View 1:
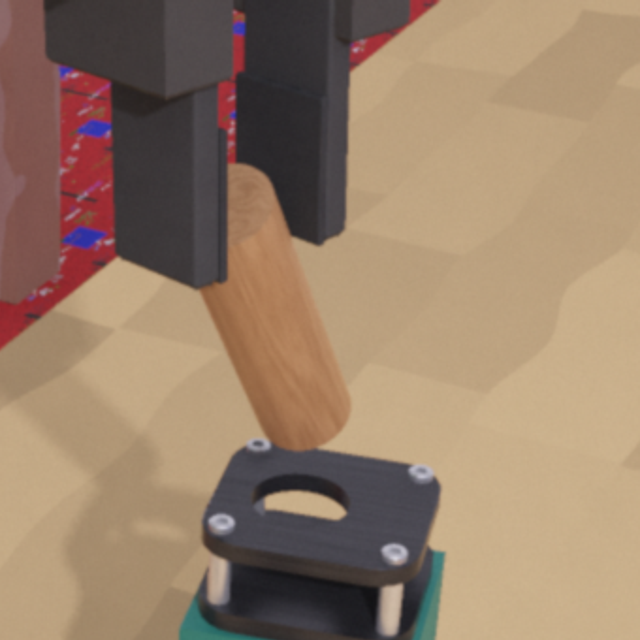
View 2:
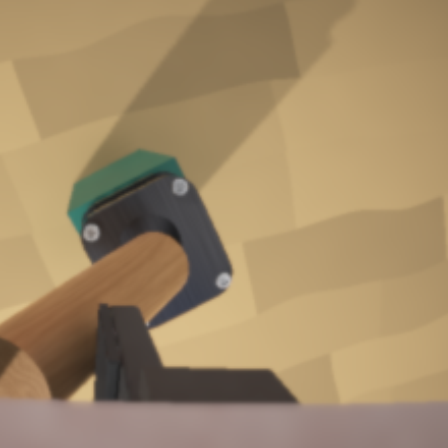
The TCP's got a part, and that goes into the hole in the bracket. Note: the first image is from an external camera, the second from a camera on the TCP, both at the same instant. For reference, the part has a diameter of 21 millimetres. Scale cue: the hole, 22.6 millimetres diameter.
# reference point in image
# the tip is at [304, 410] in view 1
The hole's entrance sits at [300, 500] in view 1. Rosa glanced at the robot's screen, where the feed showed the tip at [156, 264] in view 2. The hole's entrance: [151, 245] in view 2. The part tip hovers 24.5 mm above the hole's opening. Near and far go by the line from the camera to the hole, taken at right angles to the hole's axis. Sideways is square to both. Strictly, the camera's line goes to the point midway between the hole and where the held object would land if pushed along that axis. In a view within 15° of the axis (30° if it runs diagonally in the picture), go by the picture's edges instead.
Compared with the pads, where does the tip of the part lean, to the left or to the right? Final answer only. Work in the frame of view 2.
Right
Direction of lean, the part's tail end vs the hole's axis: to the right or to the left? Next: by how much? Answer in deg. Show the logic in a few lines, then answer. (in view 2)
Tip at [156, 264]
50 mm back along its center line: [70, 333]
If it were straight, that would be at [190, 327]
The difference has a component of 109.6 px to the left
At about 4.55 px/mm, that's 109.6 / 4.55 = 24.1 mm
Its tail end leans asin(24.1 / 50) = 29° that way, so its tip points to the right
=> 29° left
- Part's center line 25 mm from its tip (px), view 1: [278, 347]
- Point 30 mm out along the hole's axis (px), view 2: [164, 267]
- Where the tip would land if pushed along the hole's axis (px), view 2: [146, 246]
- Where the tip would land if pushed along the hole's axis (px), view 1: [298, 503]
